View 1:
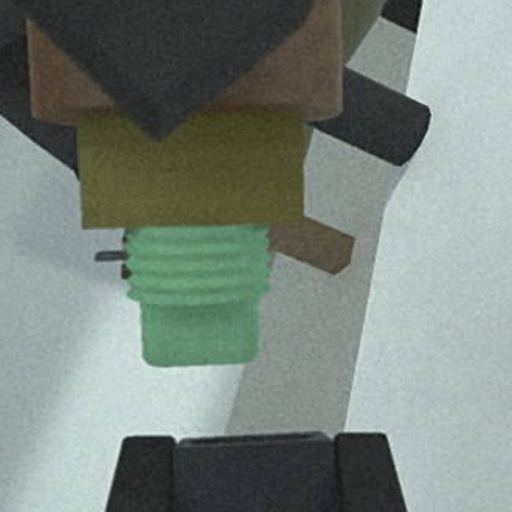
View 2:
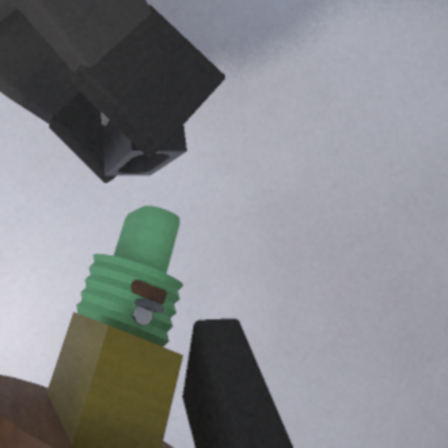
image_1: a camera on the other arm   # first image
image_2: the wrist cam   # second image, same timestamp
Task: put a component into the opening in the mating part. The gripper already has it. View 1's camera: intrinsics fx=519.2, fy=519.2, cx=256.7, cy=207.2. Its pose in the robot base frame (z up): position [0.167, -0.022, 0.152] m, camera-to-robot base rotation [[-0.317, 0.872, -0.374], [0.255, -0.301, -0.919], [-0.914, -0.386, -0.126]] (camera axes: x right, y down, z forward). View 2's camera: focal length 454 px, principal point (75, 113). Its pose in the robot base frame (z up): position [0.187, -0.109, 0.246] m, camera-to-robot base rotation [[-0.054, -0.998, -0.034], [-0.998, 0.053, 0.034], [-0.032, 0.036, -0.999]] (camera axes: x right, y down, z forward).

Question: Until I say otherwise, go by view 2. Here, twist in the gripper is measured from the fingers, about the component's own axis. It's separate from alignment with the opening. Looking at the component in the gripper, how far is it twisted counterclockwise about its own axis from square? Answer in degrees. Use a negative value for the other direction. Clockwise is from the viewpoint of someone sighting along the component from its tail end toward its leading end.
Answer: -9

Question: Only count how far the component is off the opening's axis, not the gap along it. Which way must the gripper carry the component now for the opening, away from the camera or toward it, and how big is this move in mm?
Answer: Away from the camera, 9.0 mm.

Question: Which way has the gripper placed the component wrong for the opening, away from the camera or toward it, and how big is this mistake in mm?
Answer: Toward the camera, 9.0 mm.

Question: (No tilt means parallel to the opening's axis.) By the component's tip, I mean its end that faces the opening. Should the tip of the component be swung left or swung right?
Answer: It should be swung left.

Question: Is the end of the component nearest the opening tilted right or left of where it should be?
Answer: right

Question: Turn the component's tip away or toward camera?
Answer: toward

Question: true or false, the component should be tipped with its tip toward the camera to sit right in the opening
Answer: true

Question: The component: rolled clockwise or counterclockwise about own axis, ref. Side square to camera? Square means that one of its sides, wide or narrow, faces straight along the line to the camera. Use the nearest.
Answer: Clockwise
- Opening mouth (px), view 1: (252, 438)
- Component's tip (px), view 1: (201, 357)
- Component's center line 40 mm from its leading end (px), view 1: (194, 142)
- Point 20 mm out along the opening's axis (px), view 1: (248, 327)
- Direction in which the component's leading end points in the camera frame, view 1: [0.02, 1.00, 0.09]
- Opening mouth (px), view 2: (142, 164)
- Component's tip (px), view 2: (151, 216)
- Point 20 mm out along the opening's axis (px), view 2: (149, 242)
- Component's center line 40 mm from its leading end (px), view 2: (97, 403)
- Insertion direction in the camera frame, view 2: [-0.04, -0.94, 0.34]
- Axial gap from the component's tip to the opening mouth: 14.7 mm
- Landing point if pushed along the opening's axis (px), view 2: (146, 156)
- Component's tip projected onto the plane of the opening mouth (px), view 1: (202, 442)

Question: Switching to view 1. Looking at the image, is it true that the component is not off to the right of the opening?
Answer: Yes

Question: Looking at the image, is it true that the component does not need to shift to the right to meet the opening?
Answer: No
